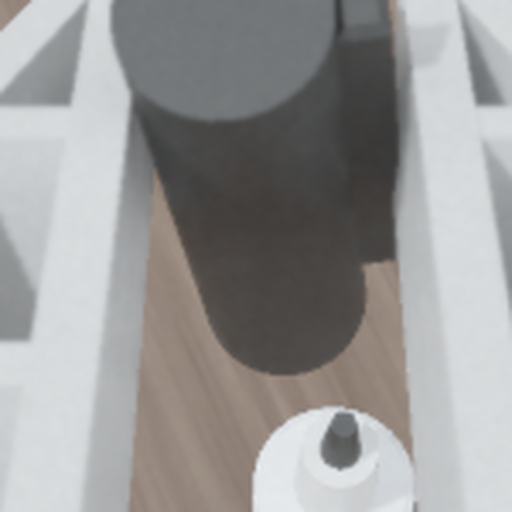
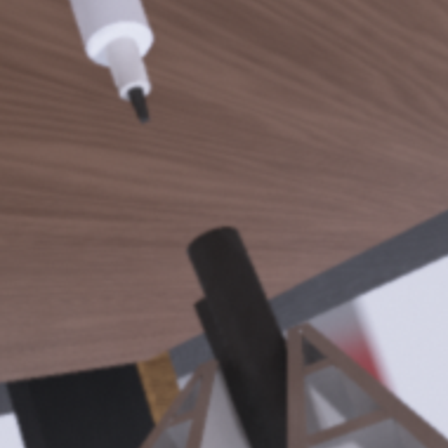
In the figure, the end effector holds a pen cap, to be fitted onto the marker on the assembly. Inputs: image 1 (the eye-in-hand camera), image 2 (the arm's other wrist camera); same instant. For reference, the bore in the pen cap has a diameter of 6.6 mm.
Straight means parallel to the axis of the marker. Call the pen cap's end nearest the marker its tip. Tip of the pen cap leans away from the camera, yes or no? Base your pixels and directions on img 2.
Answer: Yes
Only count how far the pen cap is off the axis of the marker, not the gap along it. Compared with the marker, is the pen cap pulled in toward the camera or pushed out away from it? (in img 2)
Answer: Pulled in
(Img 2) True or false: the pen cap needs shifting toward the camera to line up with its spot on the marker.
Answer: False
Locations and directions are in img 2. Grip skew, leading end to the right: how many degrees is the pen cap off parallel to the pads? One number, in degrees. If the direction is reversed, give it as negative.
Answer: -3.9
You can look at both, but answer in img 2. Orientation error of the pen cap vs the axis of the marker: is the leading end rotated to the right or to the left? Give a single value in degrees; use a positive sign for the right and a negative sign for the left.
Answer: -3.8
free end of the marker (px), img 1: (344, 423)
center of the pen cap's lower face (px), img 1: (285, 297)
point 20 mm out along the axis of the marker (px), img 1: (360, 323)
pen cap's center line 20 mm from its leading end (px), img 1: (260, 186)
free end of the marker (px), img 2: (144, 120)
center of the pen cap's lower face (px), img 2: (212, 240)
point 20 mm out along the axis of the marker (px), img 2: (179, 224)
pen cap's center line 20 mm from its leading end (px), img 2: (257, 347)
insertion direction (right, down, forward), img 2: [-0.32, -0.94, 0.15]
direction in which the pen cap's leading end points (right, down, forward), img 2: [-0.38, -0.89, 0.24]
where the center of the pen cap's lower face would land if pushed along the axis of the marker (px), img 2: (167, 109)
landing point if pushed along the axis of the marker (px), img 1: (276, 426)
